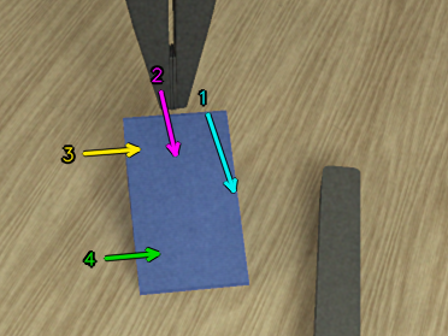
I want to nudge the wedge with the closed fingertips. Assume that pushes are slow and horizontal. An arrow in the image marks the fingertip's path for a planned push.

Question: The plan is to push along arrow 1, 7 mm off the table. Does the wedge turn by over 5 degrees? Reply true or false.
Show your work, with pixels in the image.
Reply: The push goes from (207, 114) to (233, 190).
In the image, it goes mostly down.
The center of mass is at (181, 192). Projected to the push's height, it's at (182, 203).
The push's line passes right of the center of mass.
Pushing down, right of the center of mass, turns it clockwise.
Answer: true
